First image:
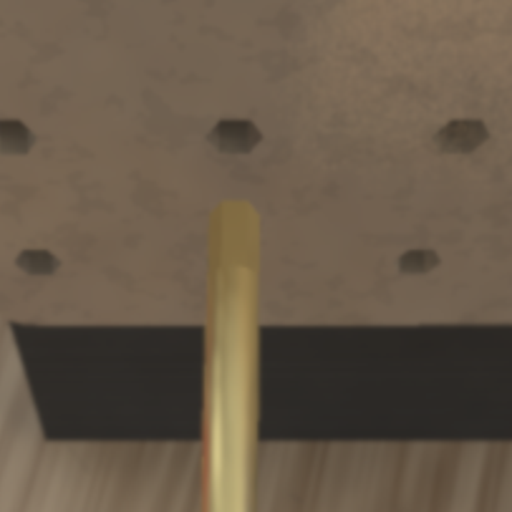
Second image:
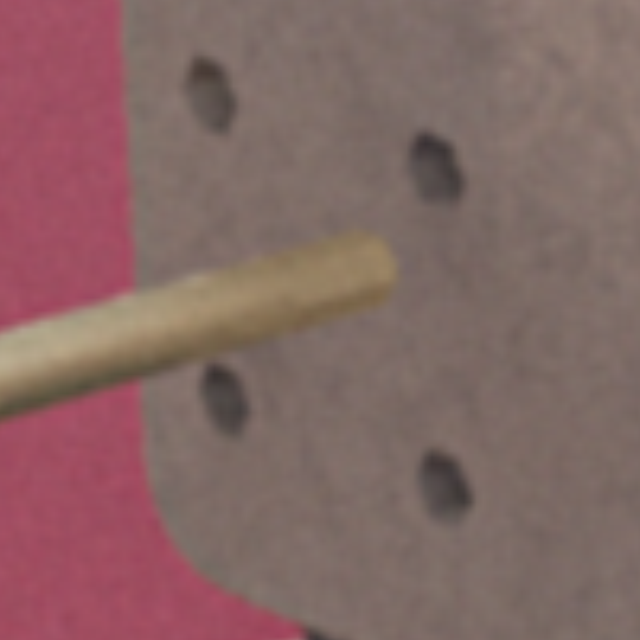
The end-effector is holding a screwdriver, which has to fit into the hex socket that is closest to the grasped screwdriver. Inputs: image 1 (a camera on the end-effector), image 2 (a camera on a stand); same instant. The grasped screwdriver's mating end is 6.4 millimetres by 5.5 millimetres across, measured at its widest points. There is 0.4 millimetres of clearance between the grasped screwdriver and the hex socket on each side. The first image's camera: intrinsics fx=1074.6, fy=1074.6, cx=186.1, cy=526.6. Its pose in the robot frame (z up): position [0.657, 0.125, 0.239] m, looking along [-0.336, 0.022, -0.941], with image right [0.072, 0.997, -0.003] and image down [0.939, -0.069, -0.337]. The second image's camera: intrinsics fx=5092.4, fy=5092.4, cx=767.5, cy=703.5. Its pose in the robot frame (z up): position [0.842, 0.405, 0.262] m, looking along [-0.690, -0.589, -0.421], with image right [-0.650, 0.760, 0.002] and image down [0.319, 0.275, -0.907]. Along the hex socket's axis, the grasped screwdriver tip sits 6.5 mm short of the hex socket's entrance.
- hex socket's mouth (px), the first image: x=234, y=137
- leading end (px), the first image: x=234, y=212
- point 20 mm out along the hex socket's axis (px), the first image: x=237, y=278
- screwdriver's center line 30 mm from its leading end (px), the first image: x=230, y=428
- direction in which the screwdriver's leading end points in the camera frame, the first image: [0.03, -0.94, 0.34]
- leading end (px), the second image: x=376, y=265
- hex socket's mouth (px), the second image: x=435, y=173
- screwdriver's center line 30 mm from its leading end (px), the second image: x=67, y=358
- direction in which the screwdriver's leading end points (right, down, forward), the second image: [0.72, -0.29, 0.63]
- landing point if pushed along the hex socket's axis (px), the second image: x=438, y=246
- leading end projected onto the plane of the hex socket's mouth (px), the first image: x=233, y=169
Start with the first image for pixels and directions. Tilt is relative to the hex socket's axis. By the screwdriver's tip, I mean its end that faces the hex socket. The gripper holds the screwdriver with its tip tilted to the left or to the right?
The tip is tilted to the right.
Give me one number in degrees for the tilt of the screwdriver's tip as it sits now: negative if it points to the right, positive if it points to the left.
-1.7°
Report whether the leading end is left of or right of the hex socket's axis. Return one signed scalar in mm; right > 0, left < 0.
0
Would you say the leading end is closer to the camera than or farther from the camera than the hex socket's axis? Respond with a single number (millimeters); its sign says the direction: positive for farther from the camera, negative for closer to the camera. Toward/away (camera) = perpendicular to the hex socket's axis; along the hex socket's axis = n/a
6
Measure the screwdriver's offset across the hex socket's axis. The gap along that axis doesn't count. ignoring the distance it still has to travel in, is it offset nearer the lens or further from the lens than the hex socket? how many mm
further from the lens, 6 mm
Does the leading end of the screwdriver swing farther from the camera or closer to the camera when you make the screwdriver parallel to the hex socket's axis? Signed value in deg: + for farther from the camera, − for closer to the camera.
-0.3
